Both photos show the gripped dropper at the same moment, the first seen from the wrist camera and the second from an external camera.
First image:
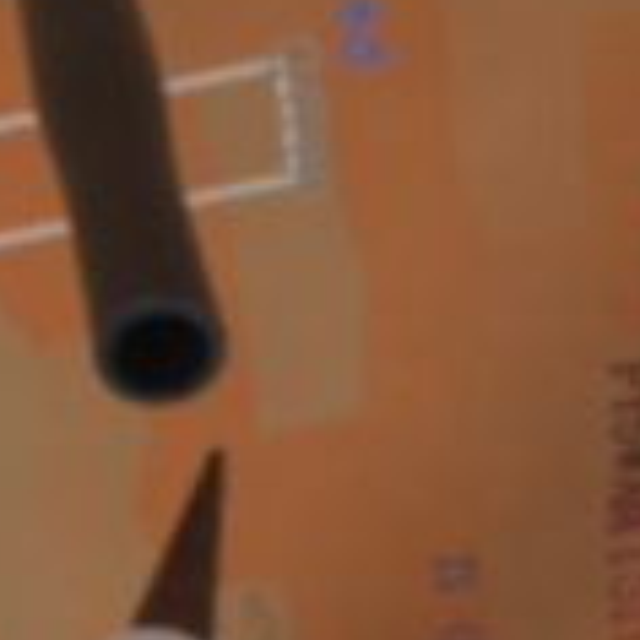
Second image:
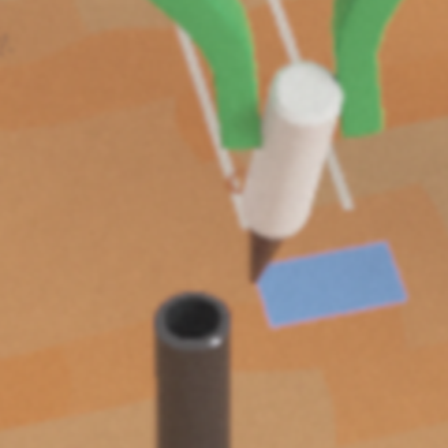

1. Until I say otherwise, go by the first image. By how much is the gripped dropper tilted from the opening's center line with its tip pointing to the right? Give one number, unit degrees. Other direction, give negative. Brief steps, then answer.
Tip at (217, 454)
20 mm back along its center line: (181, 596)
If it were straight, that would be at (253, 587)
The difference has a component of 71.9 px to the left
At about 10.93 px/mm, that's 71.9 / 10.93 = 6.6 mm
Its tail end leans asin(6.6 / 20) = 19° that way, so its tip points to the right
So: +19

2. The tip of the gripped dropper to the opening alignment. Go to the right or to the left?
left

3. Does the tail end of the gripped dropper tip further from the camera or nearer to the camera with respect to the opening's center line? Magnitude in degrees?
1° further

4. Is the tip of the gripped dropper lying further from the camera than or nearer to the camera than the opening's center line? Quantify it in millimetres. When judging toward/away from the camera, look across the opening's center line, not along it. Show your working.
The first image: tip at (217, 454), opening at (161, 353)
The second image: tip at (254, 279), opening at (192, 318)
Let g be the gap along the axis, d the offset away from the first image's camera, and s the offset to the right in the first image
s ≈ 3.0 mm
In the first image it looks 11.2 mm out along the axis: 0.58 g + 0.82 d - 0.01 s = 11.2
In the second image it looks 10.6 mm across the axis (right is positive): 0.97 d - 0.26 s = 10.6
Solving: g = 2.8 mm, d = 11.7 mm
So: 11.7 mm further
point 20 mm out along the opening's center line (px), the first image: (191, 478)
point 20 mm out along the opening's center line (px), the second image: (192, 238)
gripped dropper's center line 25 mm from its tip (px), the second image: (271, 217)
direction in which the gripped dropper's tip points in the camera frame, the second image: [-0.22, 0.54, 0.81]
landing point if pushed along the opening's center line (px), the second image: (254, 291)
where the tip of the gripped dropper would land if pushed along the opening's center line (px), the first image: (213, 437)

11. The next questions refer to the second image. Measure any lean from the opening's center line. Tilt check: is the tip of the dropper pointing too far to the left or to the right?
left

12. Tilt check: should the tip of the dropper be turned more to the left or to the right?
right
